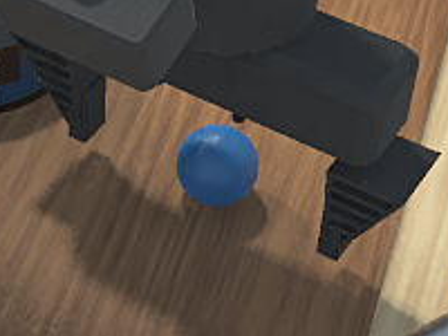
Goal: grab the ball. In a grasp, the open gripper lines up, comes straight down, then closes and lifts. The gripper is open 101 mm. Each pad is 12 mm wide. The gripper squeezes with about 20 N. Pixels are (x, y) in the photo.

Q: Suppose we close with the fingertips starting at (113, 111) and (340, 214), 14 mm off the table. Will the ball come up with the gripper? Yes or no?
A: Yes
